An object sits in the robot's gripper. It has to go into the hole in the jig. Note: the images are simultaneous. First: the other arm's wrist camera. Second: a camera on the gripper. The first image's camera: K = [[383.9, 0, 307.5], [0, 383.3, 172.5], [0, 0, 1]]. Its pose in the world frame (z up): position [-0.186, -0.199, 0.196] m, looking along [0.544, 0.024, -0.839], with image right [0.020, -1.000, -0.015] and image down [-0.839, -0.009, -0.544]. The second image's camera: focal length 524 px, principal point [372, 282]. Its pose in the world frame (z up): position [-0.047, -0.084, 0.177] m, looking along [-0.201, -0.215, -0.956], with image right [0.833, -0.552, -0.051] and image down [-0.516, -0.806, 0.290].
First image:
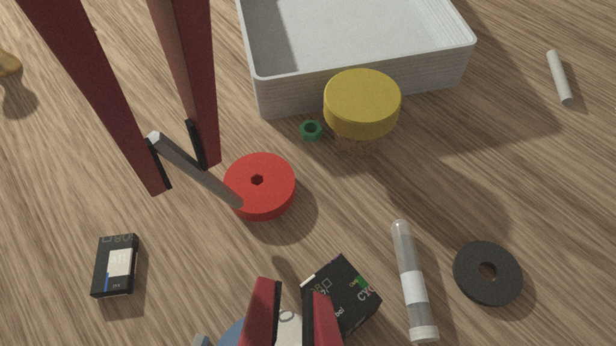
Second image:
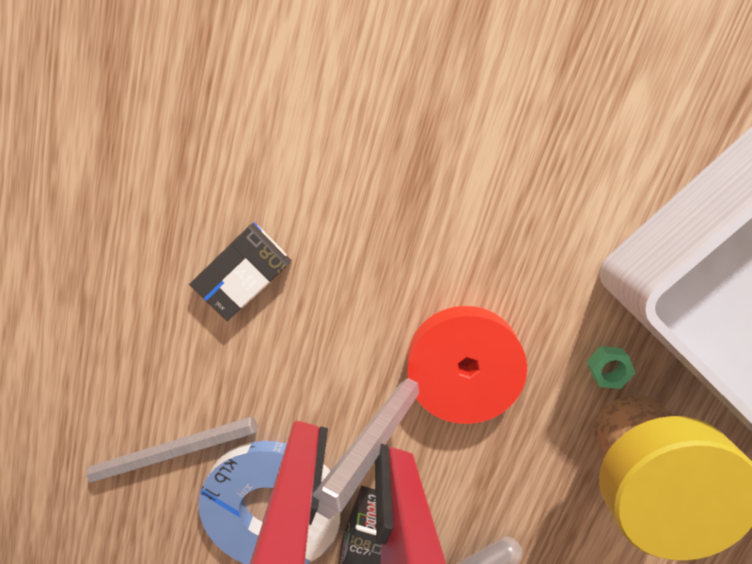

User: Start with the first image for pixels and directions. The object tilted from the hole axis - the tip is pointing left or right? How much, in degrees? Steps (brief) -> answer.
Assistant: Tip at [238, 203]
50 mm back along its center line: [186, 163]
If it were straight, that would be at [218, 146]
The difference has a component of 35.7 px left
At about 2.47 px/mm, that's 35.7 / 2.47 = 14.5 mm
Its tail end leans asin(14.5 / 50) = 17° that way, so its tip points right
Answer: right, 17°
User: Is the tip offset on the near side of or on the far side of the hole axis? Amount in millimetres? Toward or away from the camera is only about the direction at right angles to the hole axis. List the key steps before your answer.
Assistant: The first image: tip at [238, 203], hole at [257, 179]
The second image: tip at [409, 388], hole at [468, 367]
Let g be the gap along the axis, d the offset away from the first image's camera, and s the offset to the right in the first image
s ≈ -13.4 mm
In the first image it looks -10.2 mm out along the axis: 0.54 g + 0.84 d + 0.05 s = -10.2
In the second image it looks 1.9 mm out along the axis: 0.45 g - 0.53 d + 0.72 s = 1.9
Solving: g = 7.0 mm, d = -15.8 mm
Answer: near side, 15.8 mm
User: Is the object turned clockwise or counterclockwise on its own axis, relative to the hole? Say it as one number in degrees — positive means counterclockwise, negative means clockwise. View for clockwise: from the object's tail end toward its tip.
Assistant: -1
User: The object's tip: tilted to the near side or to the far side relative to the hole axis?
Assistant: far side
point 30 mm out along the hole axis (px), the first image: [249, 148]
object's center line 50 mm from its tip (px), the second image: [360, 455]
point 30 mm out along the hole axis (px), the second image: [481, 413]
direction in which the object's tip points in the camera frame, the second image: [0.31, -0.15, 0.94]
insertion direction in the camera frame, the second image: [0.05, -0.29, 0.96]
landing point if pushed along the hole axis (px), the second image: [409, 378]
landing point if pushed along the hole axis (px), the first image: [240, 209]
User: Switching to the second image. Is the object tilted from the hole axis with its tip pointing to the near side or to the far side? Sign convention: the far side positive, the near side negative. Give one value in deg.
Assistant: 10
